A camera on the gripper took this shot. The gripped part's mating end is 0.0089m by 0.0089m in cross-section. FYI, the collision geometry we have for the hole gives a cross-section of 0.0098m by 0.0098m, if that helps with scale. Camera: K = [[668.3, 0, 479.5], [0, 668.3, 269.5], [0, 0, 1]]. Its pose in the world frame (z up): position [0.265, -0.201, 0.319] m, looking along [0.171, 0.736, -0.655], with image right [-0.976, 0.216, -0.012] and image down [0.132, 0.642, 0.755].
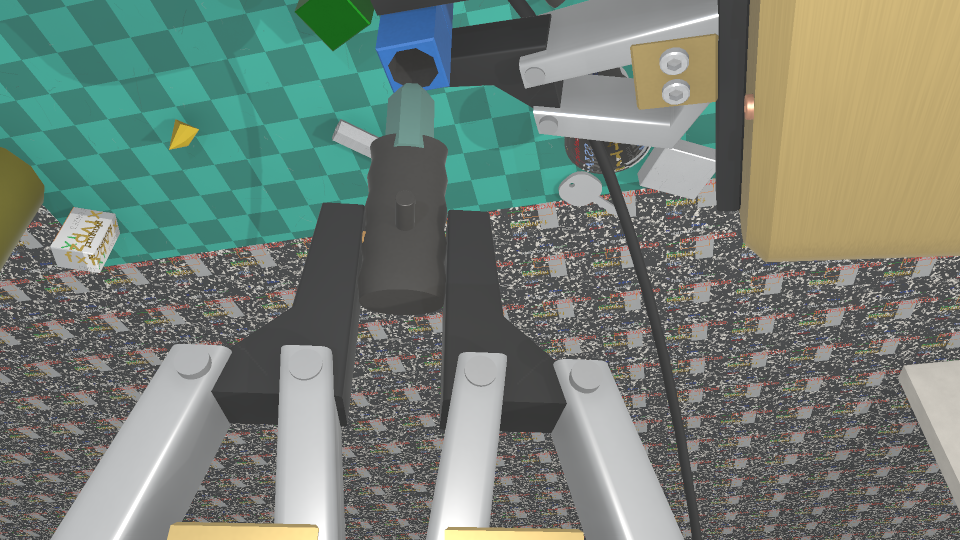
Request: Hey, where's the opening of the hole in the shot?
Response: [413, 69]
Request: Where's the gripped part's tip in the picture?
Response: [411, 94]
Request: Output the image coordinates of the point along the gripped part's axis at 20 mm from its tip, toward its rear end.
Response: [408, 168]
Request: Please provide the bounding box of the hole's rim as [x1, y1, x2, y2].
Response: [389, 48, 437, 88]
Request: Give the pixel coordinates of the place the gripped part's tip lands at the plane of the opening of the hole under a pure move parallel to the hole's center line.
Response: [415, 62]
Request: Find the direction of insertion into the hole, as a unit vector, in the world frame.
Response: [-0.01, -0.09, -1.00]
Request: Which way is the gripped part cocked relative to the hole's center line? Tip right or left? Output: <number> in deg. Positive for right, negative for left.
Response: -2
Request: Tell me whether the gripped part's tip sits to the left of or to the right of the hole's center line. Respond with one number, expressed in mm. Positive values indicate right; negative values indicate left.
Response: 0.2
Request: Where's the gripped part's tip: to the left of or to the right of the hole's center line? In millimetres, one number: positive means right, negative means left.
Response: 0.2
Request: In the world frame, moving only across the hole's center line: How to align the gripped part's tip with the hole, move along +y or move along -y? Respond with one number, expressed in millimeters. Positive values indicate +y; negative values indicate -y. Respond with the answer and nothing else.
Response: 1.5
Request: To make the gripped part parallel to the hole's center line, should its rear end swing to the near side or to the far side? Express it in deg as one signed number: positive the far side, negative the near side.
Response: -1
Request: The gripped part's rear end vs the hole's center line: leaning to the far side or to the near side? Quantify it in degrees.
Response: 1° to the far side
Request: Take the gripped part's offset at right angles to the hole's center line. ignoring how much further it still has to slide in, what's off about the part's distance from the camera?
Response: it's too close
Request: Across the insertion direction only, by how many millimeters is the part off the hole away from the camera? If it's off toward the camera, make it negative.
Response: -1.7 mm
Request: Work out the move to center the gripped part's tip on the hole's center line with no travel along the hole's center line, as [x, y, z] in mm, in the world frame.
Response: [0.8, 1.5, -0.1]
